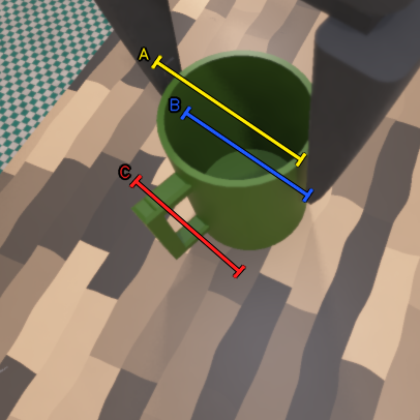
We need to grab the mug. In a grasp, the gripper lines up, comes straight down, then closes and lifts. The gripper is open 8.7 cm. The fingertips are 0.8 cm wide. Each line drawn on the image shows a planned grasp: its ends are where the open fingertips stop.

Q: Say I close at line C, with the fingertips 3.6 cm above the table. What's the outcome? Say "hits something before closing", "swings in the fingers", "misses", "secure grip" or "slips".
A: secure grip
